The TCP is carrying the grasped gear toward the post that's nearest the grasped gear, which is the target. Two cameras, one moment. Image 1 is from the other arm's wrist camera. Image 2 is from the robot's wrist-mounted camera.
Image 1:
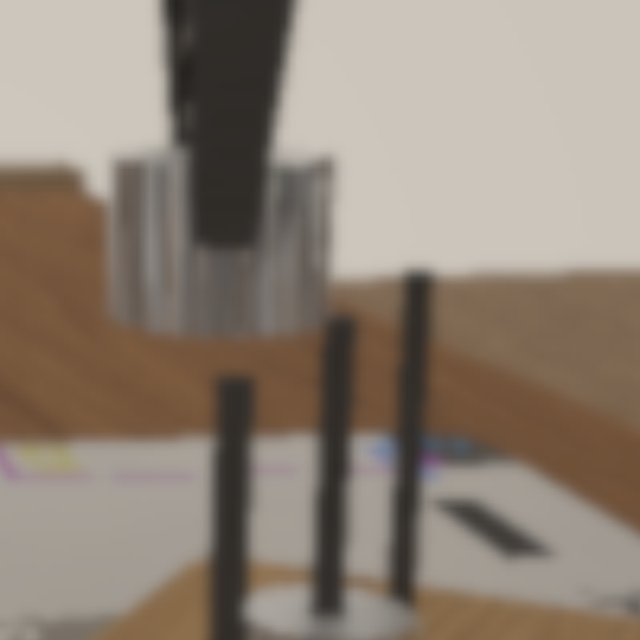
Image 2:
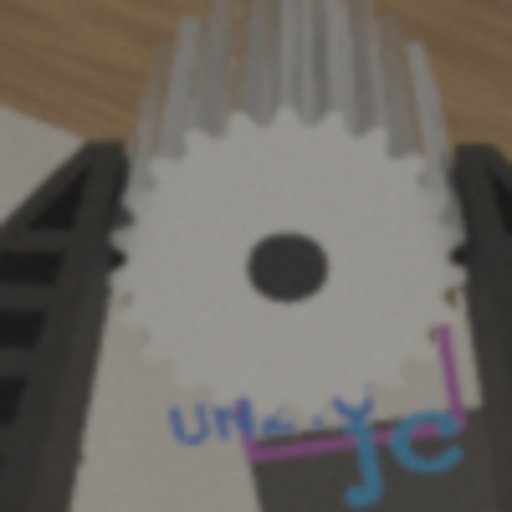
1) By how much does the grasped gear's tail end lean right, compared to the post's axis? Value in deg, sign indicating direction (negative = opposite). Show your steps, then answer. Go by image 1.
Leading end at (216, 317)
10 mm back along its center line: (219, 240)
If it were straight, that would be at (219, 240)
The difference has a component of 0.0 px left
At about 7.9 px/mm, that's 0.0 / 7.9 = 0.0 mm
Its tail end leans asin(0.0 / 10) = 0° that way
Answer: 0
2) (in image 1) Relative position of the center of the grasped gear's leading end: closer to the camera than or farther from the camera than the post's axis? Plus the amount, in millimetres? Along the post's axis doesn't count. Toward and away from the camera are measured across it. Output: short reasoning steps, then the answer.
Image 1: leading end at (216, 317), post at (235, 377)
Image 2: leading end at (290, 108), post at (323, 84)
Let g be the gap along the axis, d the offset away from image 1's camera, and s the offset to the right in image 1
s ≈ -2.7 mm
In image 1 it looks 7.7 mm out along the axis: 0.98 g + 0.21 d = 7.7
In image 2 it looks -3.2 mm across the axis (right is positive): 0.99 d - 0.15 s = -3.2
Solving: g = 8.6 mm, d = -3.6 mm
Answer: Closer, 3.6 mm
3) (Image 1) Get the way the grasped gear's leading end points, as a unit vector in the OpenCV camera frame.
[0.00, 0.98, 0.21]
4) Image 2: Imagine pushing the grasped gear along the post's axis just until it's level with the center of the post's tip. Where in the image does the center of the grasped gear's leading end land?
(290, 58)
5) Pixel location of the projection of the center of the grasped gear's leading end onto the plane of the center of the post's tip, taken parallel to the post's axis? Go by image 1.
(214, 382)
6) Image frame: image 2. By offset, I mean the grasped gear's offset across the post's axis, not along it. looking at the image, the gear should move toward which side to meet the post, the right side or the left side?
the right side
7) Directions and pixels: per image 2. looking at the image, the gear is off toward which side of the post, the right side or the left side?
the left side
